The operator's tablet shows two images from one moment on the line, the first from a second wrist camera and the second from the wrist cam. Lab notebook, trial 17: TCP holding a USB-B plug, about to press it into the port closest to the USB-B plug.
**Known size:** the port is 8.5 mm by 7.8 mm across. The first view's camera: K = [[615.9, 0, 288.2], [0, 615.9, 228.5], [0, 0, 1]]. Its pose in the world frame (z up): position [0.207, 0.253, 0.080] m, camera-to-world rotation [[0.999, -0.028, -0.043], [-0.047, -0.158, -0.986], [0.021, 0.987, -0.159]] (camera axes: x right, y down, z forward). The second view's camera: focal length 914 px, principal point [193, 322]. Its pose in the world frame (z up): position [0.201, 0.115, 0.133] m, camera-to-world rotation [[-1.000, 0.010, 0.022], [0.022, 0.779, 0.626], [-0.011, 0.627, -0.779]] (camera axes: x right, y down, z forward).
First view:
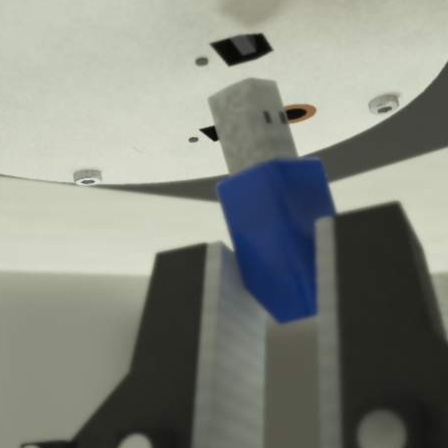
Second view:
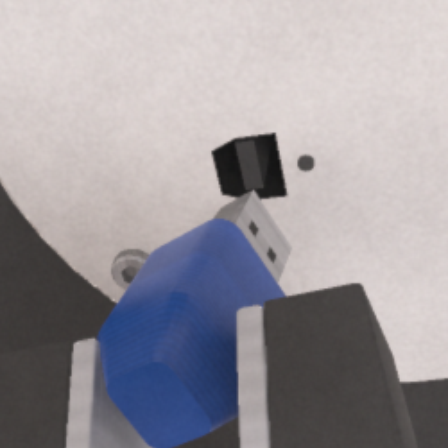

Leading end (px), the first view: [244, 88]
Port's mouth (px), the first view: [243, 48]
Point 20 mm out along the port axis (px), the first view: [263, 177]
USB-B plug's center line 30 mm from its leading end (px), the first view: [305, 295]
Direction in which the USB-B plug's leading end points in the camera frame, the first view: [-0.28, -0.96, 0.07]
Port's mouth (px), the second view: [248, 169]
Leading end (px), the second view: [246, 232]
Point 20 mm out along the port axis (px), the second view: [228, 272]
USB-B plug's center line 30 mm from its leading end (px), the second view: [168, 388]
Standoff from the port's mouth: 7.8 mm
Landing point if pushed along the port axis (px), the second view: [253, 194]
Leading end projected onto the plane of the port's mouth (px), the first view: [236, 38]
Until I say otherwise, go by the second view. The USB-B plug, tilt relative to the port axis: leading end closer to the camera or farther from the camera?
Farther
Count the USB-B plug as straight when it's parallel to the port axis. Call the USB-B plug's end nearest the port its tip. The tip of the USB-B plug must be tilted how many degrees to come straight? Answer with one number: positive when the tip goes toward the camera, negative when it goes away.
+6°
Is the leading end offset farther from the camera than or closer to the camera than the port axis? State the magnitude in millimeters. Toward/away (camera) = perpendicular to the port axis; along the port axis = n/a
Farther, 3.3 mm
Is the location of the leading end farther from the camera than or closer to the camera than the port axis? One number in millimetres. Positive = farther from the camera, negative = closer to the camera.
3.3
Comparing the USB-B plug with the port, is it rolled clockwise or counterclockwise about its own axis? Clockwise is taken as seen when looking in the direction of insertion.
Counterclockwise
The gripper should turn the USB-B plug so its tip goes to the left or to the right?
So the tip goes to the left.
